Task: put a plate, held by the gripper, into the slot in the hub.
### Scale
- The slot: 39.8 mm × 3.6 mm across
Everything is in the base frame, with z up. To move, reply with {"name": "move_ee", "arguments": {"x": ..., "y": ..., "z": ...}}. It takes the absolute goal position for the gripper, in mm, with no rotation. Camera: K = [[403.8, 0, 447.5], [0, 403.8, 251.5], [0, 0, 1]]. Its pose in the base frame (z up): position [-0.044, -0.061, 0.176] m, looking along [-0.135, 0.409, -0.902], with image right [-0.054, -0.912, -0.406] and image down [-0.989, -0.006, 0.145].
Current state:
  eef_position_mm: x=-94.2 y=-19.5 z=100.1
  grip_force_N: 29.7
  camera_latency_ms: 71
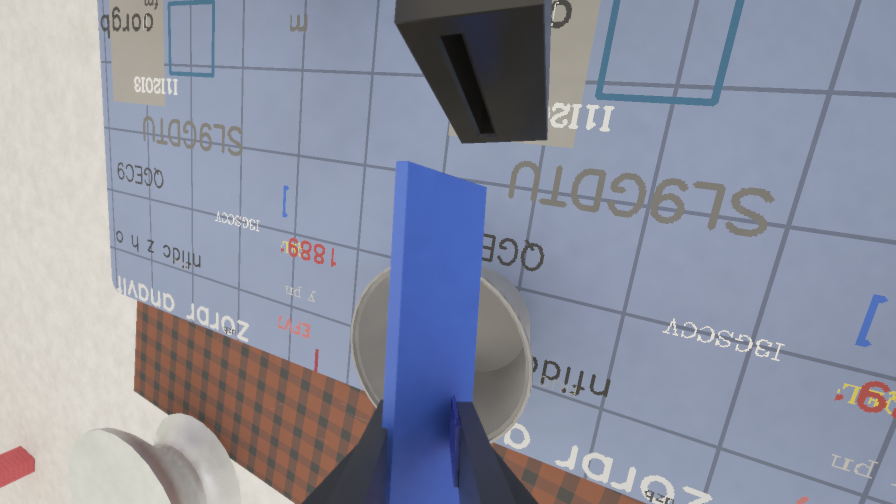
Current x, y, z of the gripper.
x=-94.2 y=-19.5 z=100.1
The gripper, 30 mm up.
{"name": "move_ee", "arguments": {"x": -94.2, "y": -19.5, "z": 130.1}}
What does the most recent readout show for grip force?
29.7 N
